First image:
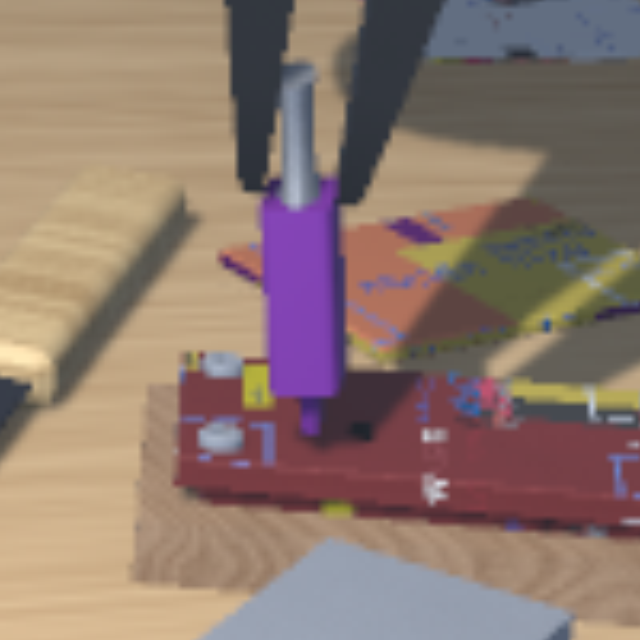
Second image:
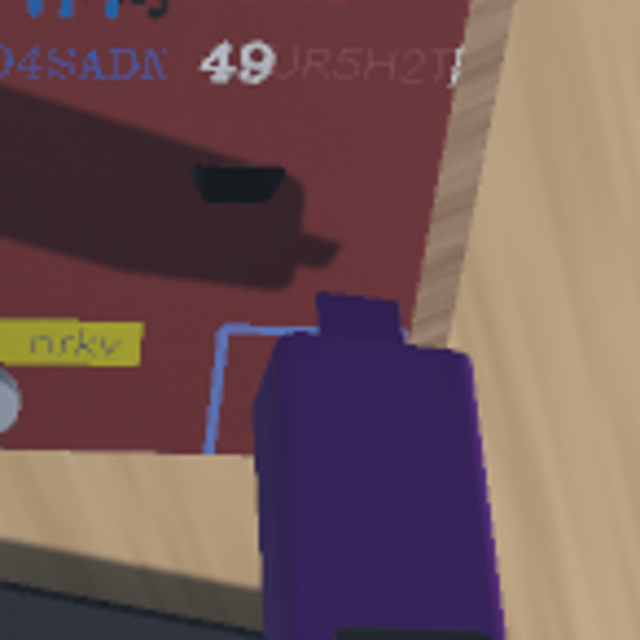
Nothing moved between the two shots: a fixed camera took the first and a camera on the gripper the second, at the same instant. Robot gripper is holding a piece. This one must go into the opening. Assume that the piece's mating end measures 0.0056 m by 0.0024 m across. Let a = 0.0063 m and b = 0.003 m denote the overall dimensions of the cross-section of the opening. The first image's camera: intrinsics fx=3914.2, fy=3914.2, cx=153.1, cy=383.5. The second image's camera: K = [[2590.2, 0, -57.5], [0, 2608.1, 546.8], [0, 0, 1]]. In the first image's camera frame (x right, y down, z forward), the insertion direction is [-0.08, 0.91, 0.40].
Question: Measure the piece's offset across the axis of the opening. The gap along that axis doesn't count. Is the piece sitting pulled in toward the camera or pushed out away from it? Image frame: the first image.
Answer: Pulled in toward the camera, 8.6 mm.

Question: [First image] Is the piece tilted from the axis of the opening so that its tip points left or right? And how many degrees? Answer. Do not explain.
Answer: Right, 8.1°

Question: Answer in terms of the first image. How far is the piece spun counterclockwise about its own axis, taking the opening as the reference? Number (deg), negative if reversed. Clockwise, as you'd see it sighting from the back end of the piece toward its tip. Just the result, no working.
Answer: -7.2

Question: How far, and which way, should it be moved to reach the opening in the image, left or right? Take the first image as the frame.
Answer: 6.5 mm right

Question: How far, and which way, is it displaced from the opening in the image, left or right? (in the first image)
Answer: 6.5 mm left

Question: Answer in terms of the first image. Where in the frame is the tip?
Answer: (311, 427)

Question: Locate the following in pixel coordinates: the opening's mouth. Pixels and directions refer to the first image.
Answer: (361, 431)

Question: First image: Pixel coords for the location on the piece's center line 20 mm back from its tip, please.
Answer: (304, 281)

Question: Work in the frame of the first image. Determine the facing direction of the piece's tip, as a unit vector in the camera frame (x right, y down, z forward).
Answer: [0.06, 0.92, 0.38]

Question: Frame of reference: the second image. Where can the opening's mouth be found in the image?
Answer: (237, 184)

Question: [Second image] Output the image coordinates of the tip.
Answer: (353, 307)

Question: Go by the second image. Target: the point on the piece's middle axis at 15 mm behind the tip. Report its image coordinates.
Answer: (369, 483)

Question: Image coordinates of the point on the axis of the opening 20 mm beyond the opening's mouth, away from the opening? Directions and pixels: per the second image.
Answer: (258, 383)

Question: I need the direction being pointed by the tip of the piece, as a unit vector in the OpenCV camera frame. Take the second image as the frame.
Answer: [0.03, -0.79, 0.62]

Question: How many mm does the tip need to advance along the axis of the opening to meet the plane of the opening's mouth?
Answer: 3.6 mm

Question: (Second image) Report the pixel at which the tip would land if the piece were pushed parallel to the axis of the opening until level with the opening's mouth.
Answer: (348, 273)

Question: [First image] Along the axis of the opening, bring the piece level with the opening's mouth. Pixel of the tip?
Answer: (308, 452)
